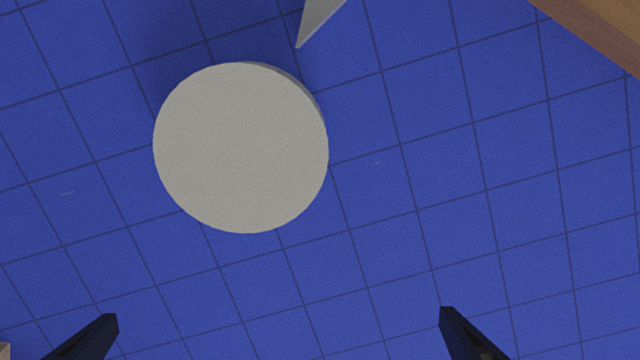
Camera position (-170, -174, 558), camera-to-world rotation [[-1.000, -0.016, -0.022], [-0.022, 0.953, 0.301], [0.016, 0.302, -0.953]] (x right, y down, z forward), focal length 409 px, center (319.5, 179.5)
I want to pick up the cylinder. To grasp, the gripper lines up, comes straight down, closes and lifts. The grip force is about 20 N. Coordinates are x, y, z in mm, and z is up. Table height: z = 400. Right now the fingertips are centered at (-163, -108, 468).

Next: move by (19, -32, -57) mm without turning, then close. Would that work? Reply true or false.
true
